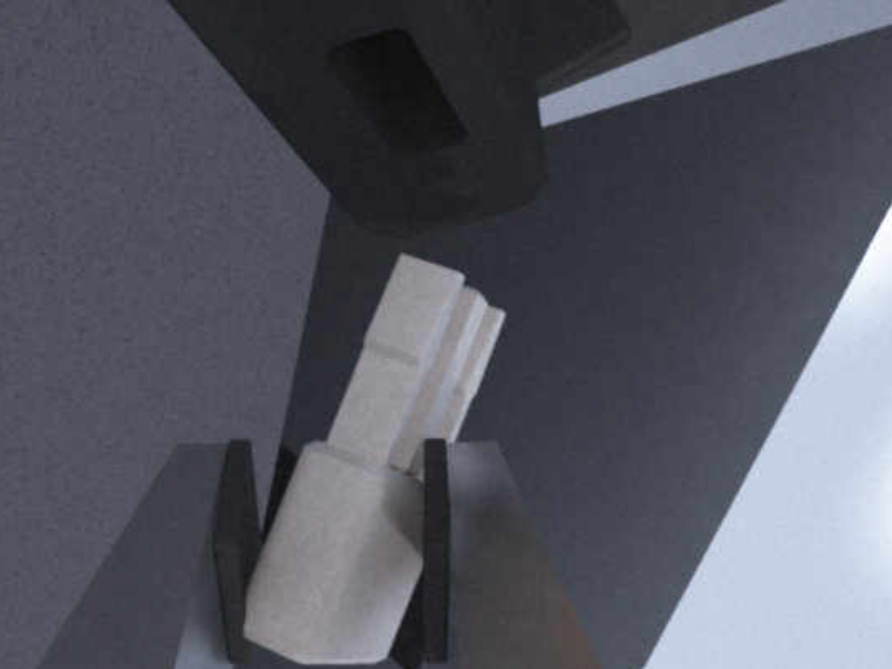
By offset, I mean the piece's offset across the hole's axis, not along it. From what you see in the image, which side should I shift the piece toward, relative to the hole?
The left
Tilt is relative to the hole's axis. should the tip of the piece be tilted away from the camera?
yes
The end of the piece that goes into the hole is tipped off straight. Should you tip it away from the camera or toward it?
away
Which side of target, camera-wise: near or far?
Far.
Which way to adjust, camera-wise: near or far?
Near.
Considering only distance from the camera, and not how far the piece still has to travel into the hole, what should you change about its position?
Move it closer to the camera
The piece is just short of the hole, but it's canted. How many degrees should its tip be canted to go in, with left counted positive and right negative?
+27°
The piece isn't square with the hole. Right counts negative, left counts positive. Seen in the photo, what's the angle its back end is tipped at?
27°
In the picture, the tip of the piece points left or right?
right
